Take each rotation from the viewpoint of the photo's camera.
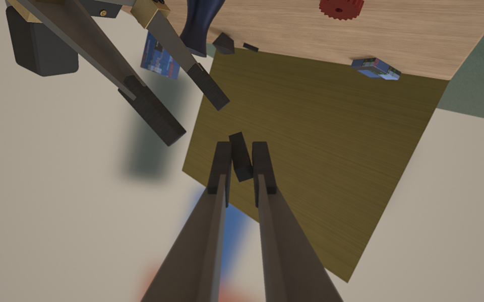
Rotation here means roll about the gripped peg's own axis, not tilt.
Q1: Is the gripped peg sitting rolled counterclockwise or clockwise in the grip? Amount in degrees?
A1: Counterclockwise, 17 degrees
